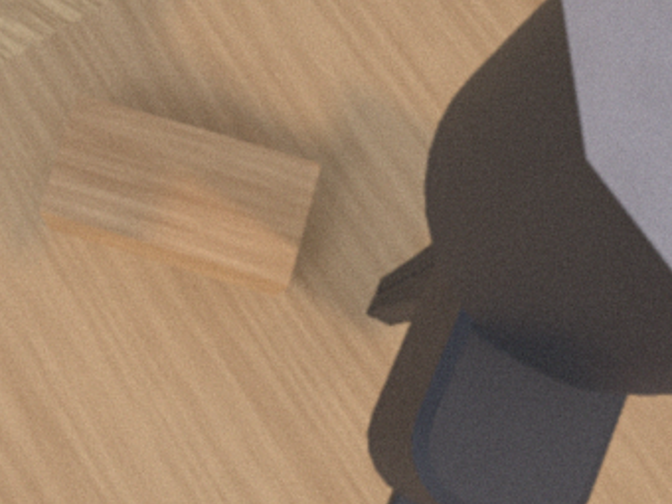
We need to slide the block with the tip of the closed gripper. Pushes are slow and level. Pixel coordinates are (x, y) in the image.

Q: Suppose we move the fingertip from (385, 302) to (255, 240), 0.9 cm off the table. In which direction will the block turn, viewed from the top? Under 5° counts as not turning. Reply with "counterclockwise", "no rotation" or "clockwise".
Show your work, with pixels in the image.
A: In the image, it goes mostly left.
The center of mass is at (178, 197). Projected to the push's height, it's at (178, 202).
The push's line passes through the center of mass.
Pushing left, through the center of mass, slides it with almost no turn.
Answer: no rotation
